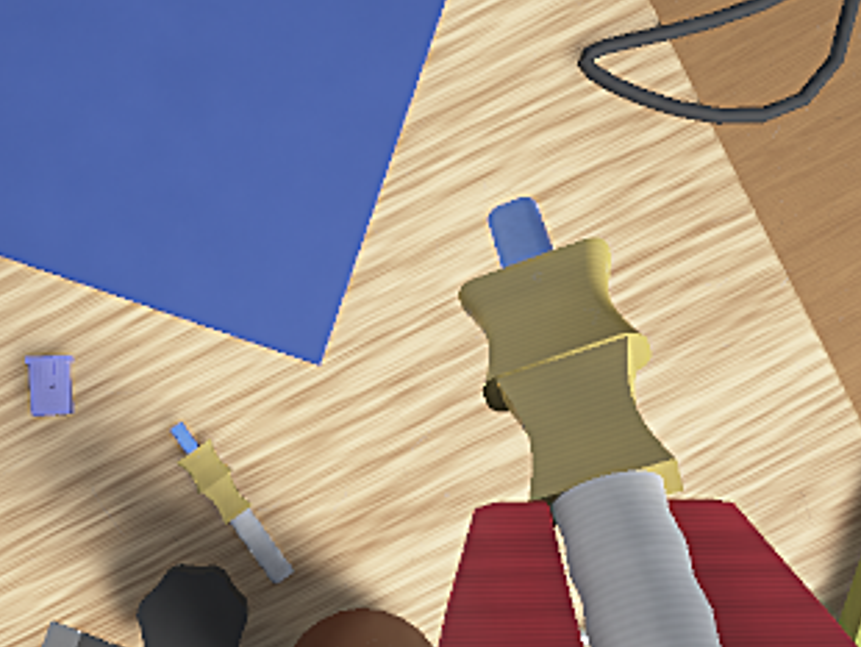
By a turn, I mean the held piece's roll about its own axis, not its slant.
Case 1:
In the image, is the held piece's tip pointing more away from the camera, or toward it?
away
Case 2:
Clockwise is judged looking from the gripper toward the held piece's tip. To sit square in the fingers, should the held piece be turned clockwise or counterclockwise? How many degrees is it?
23.9° clockwise
